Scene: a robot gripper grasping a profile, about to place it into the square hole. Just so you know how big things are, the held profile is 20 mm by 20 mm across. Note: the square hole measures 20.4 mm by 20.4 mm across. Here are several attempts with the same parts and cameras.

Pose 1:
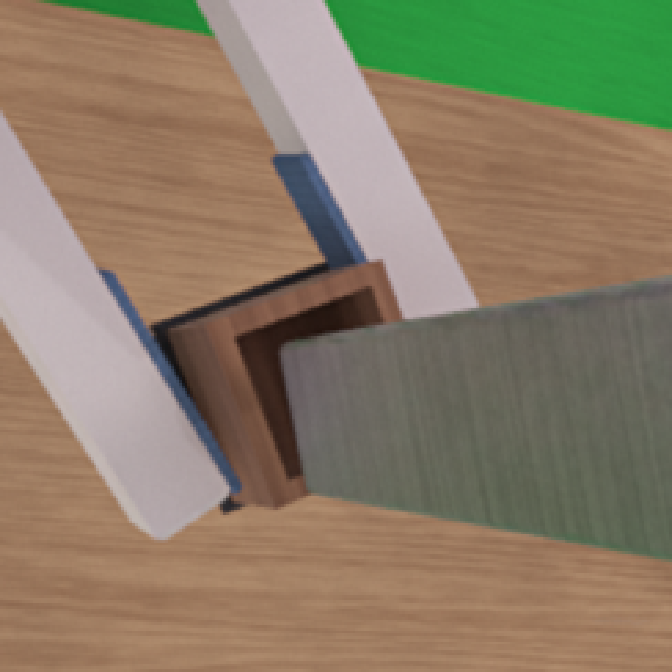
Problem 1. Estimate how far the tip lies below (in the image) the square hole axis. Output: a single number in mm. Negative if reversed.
3.3
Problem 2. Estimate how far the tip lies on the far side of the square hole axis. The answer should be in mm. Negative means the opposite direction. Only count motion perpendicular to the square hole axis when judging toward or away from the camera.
1.4
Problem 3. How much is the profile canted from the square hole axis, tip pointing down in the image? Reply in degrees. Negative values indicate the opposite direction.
0
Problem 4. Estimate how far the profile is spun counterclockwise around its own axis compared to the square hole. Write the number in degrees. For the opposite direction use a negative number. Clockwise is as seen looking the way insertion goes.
-10
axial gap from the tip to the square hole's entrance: 10.5 mm

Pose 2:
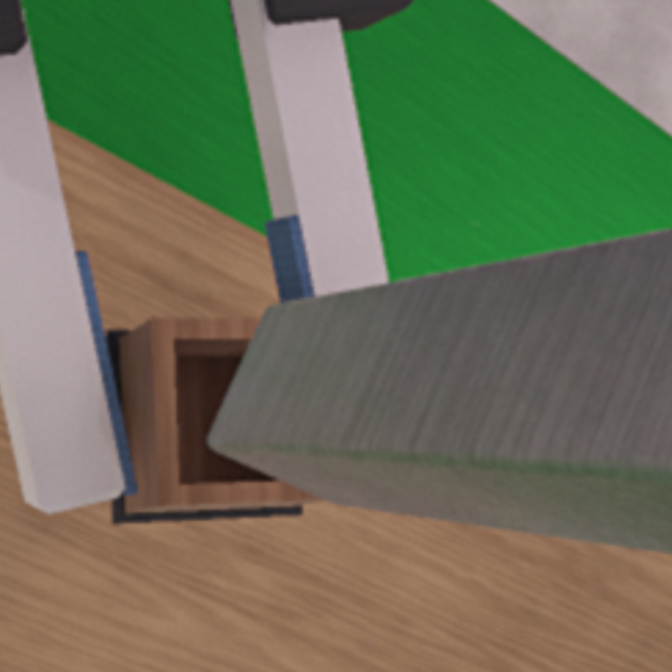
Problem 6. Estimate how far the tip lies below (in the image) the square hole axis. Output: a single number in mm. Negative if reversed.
2.0
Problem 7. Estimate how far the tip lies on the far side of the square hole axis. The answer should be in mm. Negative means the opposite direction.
-0.9
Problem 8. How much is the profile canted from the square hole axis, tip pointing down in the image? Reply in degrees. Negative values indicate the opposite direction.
-6
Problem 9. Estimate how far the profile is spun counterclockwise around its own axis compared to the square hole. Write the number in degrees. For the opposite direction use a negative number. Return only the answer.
-25
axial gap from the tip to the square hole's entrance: 26.5 mm

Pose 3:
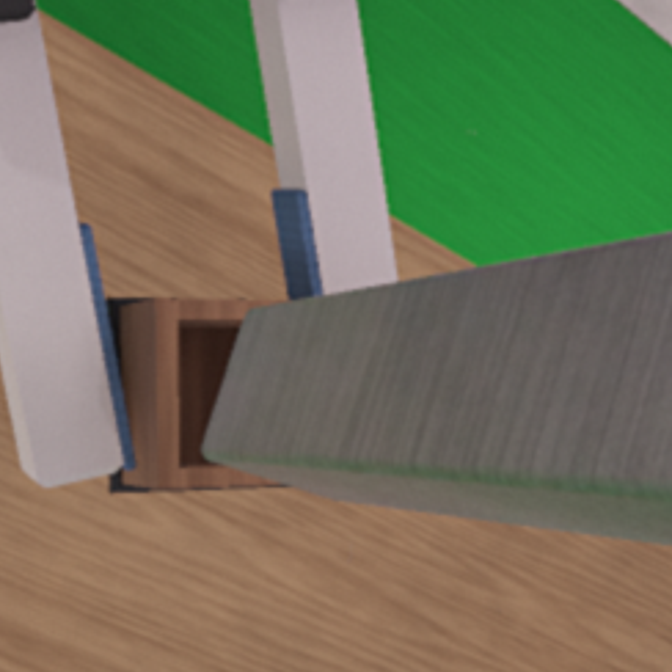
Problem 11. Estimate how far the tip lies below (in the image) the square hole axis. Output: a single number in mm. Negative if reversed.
1.8
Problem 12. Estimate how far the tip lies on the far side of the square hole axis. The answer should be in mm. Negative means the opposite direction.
-1.8
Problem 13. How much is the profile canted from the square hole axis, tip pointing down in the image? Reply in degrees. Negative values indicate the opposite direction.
0
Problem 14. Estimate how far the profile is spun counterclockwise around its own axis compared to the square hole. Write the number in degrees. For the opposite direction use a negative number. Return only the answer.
-19
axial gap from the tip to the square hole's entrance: 24.7 mm

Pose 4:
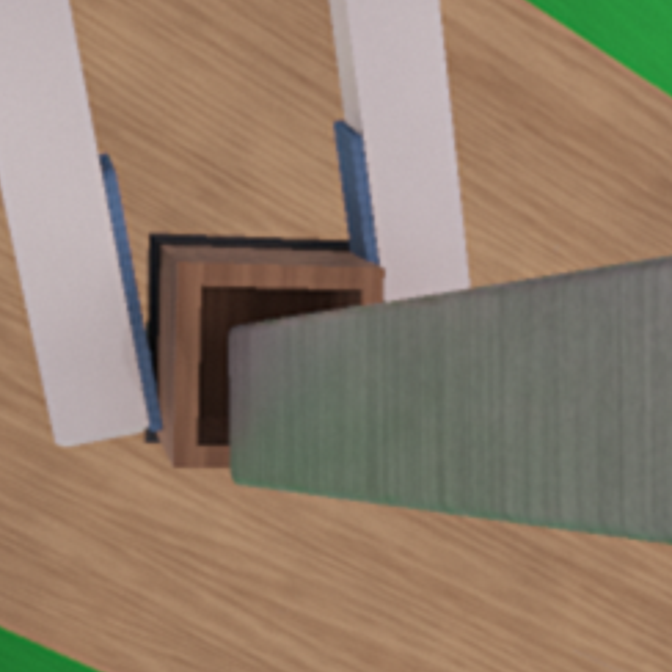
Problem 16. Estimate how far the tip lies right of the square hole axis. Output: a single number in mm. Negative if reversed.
2.7
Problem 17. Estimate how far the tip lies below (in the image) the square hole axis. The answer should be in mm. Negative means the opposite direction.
4.5
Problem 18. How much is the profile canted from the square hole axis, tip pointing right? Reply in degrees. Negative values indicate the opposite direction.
-9
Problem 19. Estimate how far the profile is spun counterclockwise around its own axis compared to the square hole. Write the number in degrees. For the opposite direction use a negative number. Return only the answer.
0
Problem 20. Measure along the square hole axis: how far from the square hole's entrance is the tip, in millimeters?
Hard to tell from nearly end-on: roughly 0 to 21 mm. A look from the side would settle it.

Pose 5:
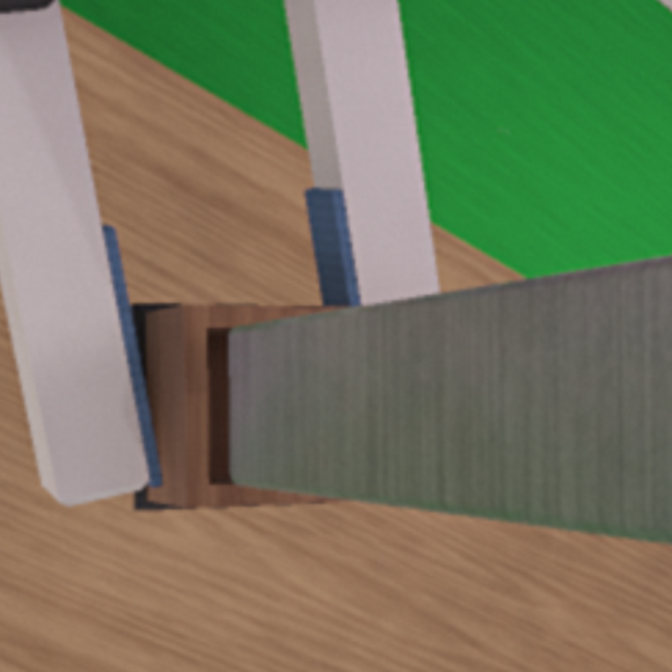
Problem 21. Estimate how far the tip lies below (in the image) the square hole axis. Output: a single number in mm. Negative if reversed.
0.0
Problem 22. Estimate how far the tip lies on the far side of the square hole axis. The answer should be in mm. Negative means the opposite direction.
0.0
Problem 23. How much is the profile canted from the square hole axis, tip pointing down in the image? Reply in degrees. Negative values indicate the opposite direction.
0
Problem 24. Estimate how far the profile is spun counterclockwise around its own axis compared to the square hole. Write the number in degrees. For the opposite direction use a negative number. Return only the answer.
0
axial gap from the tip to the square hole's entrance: 9.3 mm
